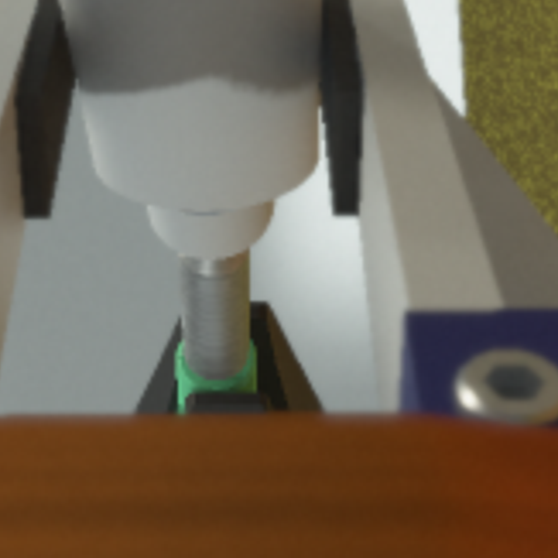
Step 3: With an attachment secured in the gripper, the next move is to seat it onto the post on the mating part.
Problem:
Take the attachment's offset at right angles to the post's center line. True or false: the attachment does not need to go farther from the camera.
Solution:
False
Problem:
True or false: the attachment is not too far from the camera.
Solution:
True
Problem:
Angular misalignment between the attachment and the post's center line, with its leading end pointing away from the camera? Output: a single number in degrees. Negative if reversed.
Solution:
3
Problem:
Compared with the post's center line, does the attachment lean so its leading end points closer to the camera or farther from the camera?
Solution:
farther
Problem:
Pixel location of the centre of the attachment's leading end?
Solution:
[211, 204]
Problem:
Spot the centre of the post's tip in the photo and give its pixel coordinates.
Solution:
[213, 237]
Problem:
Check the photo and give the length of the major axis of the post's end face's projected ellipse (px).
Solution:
45
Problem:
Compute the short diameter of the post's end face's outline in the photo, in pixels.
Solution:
39
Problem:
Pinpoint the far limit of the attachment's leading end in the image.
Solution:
[210, 150]
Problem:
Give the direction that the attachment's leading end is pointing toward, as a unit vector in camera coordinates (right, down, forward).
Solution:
[0.03, 0.60, 0.80]
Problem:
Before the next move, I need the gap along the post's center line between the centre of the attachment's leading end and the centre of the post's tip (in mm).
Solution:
20.5
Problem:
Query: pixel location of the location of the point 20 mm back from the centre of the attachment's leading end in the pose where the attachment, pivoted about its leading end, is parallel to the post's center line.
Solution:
[208, 83]
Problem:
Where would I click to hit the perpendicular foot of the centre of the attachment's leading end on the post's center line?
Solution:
[211, 132]
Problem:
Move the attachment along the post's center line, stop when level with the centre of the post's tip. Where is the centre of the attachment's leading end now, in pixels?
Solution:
[214, 305]
